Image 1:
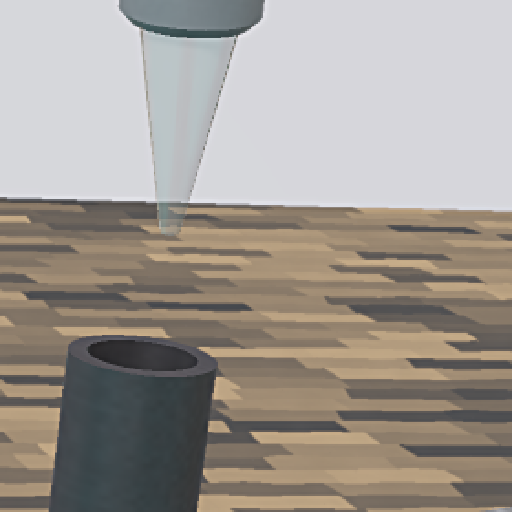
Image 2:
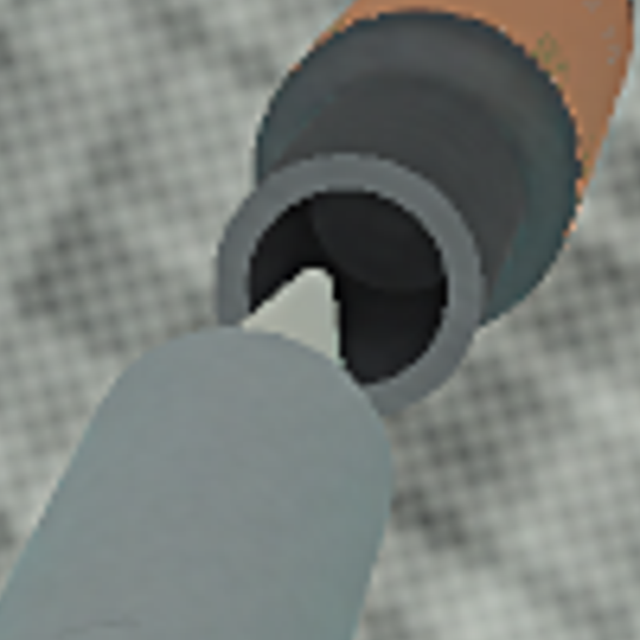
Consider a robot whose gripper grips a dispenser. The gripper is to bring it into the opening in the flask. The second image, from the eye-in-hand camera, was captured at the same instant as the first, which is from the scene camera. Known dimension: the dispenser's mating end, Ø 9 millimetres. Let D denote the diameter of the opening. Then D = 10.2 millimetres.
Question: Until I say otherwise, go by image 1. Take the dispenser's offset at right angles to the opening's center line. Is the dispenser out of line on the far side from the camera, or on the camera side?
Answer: On the far side from the camera, 2.6 mm.
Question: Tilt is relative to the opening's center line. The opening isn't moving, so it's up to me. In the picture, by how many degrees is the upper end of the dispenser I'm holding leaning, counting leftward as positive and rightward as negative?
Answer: 2°
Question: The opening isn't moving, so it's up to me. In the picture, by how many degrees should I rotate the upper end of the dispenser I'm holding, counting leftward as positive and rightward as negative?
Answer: -2°
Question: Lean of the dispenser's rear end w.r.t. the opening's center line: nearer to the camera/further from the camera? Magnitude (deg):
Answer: nearer, 7°
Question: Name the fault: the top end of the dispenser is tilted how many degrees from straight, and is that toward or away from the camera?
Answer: 7 degrees toward the camera
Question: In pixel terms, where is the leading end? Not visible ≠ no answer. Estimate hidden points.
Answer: (169, 232)
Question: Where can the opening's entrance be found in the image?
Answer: (142, 355)
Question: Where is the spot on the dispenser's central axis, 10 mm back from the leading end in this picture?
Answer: (179, 126)
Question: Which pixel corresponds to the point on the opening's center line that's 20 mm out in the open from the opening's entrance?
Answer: (169, 140)
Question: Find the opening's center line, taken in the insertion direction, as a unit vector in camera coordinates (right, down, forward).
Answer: [-0.08, 0.95, 0.32]
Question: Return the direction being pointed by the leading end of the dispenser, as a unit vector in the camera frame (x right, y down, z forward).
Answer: [-0.03, 0.90, 0.43]
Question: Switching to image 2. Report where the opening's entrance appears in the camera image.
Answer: (347, 288)
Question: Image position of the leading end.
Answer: (313, 287)
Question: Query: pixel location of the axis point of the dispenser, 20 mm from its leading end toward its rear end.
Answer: (242, 466)
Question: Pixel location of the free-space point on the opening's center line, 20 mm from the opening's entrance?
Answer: (279, 398)
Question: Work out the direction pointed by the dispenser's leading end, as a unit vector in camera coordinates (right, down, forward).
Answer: [0.04, -0.22, 0.97]
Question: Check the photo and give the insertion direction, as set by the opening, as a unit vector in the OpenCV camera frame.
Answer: [0.05, -0.10, 0.99]
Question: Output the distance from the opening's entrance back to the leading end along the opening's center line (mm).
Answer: 11.1 mm
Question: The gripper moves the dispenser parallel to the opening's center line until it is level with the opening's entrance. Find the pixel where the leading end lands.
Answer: (349, 233)
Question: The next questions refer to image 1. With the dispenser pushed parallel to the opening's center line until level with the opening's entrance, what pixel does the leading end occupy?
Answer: (154, 349)
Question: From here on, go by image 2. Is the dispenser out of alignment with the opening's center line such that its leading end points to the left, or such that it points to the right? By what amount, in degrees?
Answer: left, 1°
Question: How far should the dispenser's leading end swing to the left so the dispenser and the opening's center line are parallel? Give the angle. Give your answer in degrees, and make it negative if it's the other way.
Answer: -1
